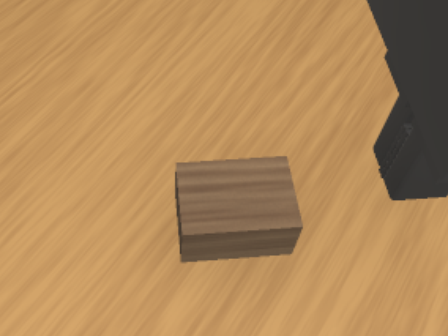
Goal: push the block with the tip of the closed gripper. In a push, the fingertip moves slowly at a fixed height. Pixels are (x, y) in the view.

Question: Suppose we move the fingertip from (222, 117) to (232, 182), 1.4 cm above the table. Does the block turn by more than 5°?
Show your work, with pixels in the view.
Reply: In the view, it goes mostly down.
The center of mass is at (234, 208). Projected to the push's height, it's at (235, 202).
The push's line passes through the center of mass.
Pushing down, through the center of mass, slides it with almost no turn.
Answer: No
